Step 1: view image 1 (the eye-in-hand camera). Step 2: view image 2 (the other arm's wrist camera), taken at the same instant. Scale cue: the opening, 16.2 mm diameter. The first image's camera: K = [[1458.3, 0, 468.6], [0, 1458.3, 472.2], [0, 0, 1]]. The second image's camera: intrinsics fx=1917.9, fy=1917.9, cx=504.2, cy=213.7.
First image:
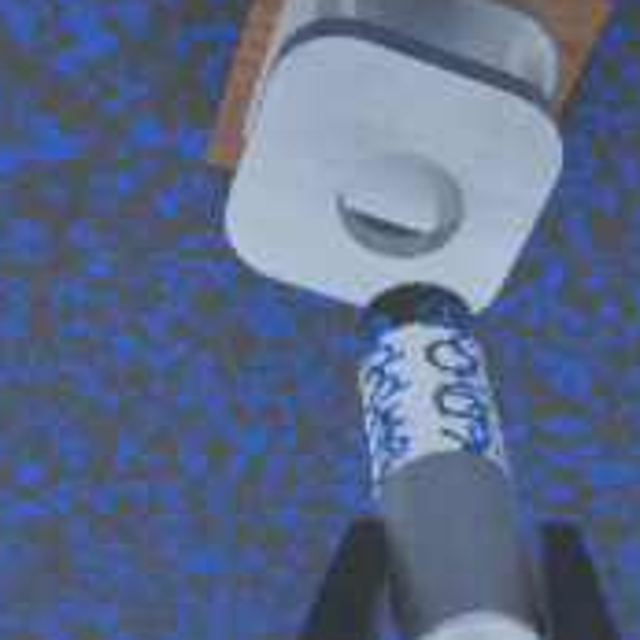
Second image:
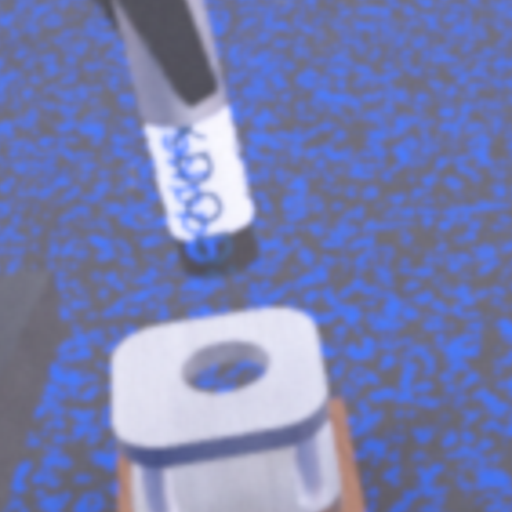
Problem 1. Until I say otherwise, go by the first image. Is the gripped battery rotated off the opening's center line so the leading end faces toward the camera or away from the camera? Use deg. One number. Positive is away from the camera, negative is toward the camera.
1
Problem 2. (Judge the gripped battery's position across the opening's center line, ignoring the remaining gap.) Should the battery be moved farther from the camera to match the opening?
No
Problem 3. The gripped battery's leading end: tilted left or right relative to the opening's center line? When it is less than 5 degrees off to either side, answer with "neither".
Left
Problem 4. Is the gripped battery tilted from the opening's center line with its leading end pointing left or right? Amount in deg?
Left, 9 degrees
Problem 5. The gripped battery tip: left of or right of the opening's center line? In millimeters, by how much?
Right, 2.6 mm
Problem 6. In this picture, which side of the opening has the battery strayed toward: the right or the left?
It has strayed toward the right.
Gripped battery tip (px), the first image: (413, 328)
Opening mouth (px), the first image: (401, 207)
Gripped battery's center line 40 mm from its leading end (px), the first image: (461, 584)
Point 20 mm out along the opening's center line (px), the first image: (393, 307)
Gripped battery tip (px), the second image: (221, 261)
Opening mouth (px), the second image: (225, 366)
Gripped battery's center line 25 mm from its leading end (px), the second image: (189, 129)
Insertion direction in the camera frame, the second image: [0.07, 0.85, 0.52]
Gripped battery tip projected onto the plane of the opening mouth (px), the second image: (237, 353)
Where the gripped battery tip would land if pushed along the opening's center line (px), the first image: (419, 229)
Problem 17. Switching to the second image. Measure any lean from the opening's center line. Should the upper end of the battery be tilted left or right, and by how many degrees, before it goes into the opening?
Right, 3 degrees
